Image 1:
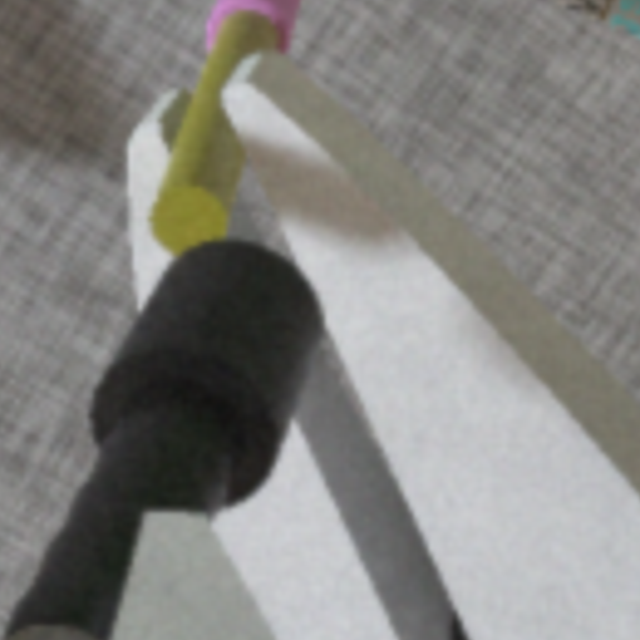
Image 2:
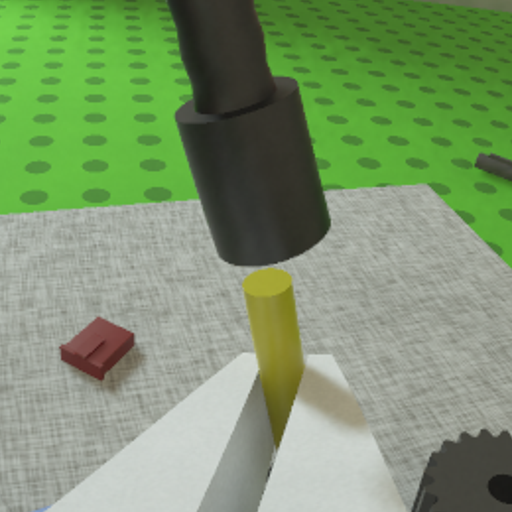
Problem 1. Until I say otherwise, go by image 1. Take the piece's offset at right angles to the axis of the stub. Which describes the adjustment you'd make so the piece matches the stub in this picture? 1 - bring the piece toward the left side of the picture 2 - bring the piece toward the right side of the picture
1
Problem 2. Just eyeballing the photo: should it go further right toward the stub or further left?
It should go further left.
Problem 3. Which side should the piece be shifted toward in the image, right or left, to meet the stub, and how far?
Left, 7 mm
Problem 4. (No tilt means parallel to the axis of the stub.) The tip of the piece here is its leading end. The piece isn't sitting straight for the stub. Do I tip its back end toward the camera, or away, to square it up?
Toward
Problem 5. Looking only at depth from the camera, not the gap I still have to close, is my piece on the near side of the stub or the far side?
It's on the far side.
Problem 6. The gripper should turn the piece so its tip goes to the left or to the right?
So the tip goes to the left.
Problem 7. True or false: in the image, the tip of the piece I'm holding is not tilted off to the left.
True
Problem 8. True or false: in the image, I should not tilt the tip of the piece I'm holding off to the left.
False
